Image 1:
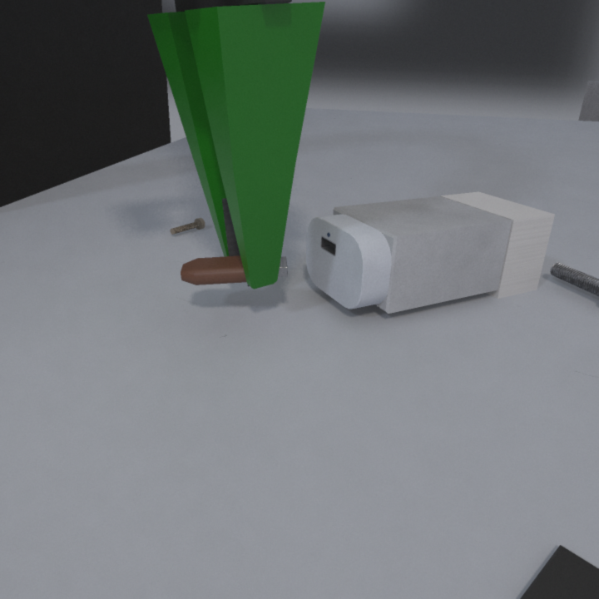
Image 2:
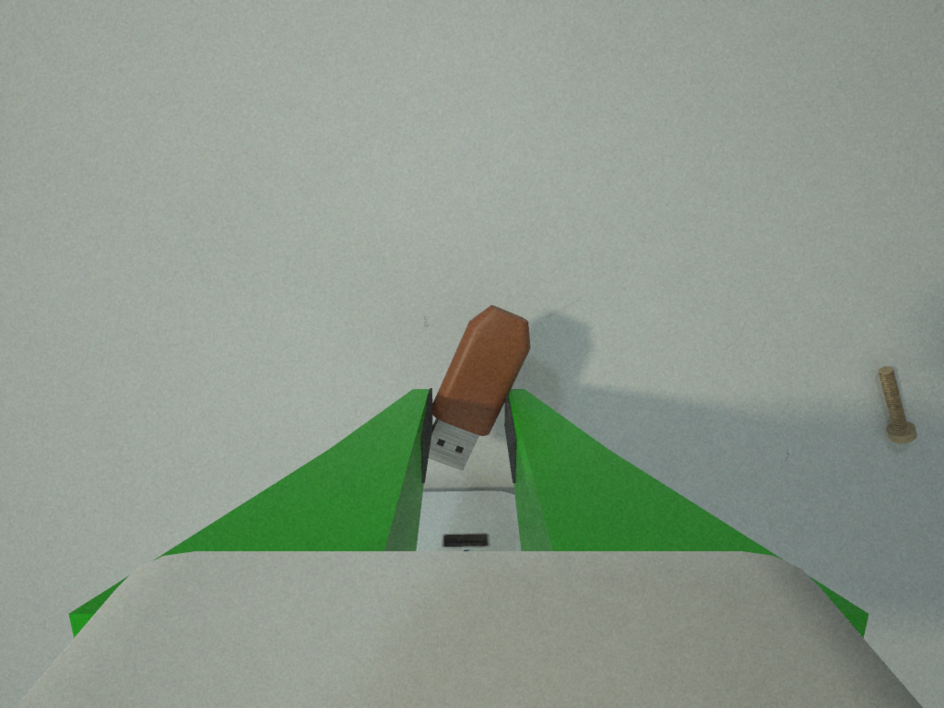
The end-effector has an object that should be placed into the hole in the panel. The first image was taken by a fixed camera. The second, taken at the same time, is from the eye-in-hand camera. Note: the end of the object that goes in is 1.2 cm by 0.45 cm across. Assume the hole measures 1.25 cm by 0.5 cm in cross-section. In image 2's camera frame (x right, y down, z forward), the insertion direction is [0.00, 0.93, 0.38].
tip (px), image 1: (287, 266)
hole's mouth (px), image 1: (328, 245)
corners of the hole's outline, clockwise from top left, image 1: (321, 236), (335, 244), (335, 255), (321, 247)
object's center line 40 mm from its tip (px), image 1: (193, 271)
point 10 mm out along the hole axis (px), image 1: (309, 248)
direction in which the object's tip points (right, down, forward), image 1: [1.00, -0.06, 0.05]
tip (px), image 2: (442, 459)
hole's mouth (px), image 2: (465, 540)
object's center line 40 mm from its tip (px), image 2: (502, 329)
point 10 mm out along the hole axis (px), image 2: (465, 511)
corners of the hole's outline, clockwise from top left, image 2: (443, 534), (487, 534), (488, 546), (443, 546)
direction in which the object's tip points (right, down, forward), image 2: [-0.39, 0.88, 0.27]
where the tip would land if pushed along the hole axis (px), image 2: (444, 531)
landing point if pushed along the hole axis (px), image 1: (334, 258)

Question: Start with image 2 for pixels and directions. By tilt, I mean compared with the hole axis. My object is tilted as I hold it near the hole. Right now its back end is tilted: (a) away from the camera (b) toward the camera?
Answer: a

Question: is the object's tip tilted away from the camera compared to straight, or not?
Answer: no

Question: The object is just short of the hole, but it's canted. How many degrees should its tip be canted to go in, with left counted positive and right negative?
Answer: -24°

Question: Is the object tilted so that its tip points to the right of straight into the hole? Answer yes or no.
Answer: no

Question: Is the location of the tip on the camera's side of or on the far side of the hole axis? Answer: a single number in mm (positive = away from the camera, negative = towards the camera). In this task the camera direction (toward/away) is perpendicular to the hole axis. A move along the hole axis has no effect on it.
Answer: 4.2

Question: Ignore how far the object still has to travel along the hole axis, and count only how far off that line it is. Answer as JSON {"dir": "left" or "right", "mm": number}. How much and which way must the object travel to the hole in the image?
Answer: {"dir": "right", "mm": 6.2}

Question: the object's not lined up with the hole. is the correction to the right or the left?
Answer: to the right

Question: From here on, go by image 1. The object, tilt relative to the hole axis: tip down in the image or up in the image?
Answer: down

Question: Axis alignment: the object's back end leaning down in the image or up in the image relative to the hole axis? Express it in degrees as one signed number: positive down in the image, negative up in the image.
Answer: -5
